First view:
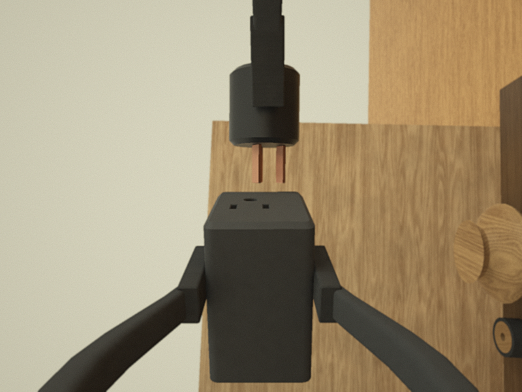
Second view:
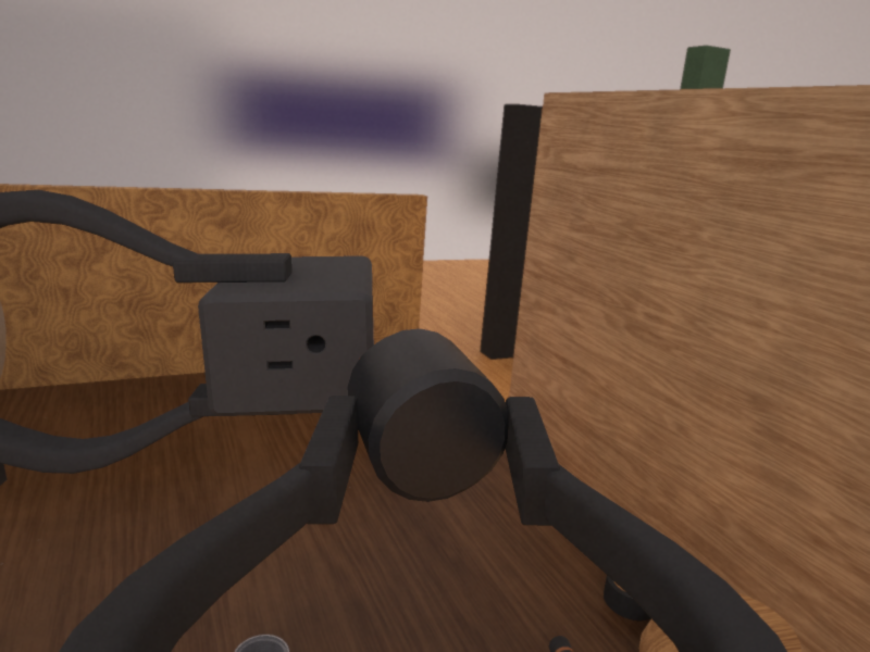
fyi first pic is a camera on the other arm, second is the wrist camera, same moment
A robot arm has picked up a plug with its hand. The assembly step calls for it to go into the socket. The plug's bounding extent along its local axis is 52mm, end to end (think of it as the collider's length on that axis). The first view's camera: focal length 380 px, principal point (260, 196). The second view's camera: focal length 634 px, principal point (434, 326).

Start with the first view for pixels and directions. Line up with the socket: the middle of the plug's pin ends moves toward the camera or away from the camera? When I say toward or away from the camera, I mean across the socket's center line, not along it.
Toward
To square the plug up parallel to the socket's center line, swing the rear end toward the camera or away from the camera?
Toward
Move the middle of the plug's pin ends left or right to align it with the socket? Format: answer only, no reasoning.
Left
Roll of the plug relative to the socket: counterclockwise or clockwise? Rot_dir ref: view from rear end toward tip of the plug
Counterclockwise
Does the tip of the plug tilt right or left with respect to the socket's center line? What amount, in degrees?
Left, 1°
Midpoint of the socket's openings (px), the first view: (250, 203)
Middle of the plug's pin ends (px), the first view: (263, 182)
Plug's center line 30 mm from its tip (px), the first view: (264, 119)
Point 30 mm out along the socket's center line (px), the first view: (249, 127)
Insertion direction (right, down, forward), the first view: [0.01, 0.97, 0.23]
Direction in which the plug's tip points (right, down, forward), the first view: [-0.01, 1.00, 0.05]
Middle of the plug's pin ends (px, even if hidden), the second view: (393, 362)
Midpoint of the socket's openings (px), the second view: (296, 345)
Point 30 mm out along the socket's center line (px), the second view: (282, 382)
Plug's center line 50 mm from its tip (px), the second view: (441, 436)
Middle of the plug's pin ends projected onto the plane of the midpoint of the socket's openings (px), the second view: (393, 359)
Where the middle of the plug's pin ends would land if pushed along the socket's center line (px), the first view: (263, 188)
